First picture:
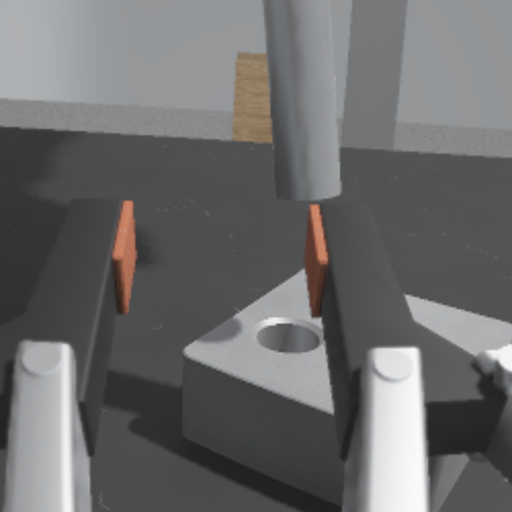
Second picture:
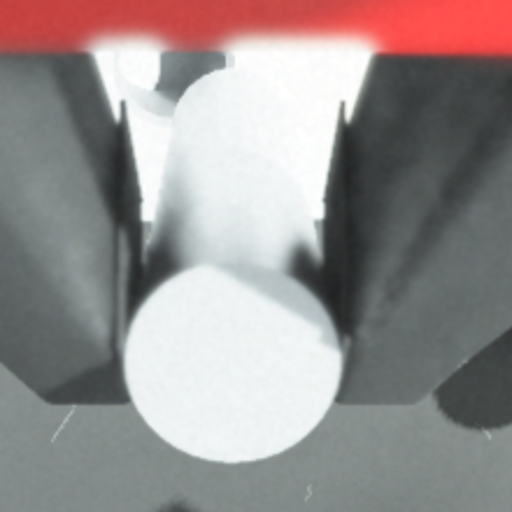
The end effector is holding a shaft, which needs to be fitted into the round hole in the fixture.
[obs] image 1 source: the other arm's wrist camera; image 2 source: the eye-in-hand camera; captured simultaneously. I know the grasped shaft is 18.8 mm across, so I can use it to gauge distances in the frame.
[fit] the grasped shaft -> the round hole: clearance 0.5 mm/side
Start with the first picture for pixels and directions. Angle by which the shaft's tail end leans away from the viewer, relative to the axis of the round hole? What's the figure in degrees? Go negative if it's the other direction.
8

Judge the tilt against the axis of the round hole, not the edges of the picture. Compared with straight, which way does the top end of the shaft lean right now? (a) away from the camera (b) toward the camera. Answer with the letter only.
a

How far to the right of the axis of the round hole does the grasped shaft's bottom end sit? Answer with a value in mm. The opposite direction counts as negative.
2.3

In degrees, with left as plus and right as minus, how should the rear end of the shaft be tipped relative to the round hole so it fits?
-8°

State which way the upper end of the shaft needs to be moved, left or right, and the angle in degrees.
Right, 8 degrees
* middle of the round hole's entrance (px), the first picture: (288, 334)
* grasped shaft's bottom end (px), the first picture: (308, 194)
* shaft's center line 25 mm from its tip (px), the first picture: (303, 107)
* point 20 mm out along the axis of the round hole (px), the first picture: (293, 277)
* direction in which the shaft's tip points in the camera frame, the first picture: [0.07, 0.99, 0.11]
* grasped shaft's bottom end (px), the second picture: (232, 131)
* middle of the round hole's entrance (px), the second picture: (174, 66)
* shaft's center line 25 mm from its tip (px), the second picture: (232, 170)
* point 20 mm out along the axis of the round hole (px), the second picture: (191, 93)
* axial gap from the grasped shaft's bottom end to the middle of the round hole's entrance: 46.8 mm
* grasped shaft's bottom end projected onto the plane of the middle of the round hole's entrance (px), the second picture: (186, 62)
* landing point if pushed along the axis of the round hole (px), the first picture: (295, 335)

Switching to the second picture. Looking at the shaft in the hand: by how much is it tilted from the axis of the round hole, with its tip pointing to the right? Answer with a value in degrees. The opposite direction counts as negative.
11

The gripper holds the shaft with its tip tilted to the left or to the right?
The tip is tilted to the right.
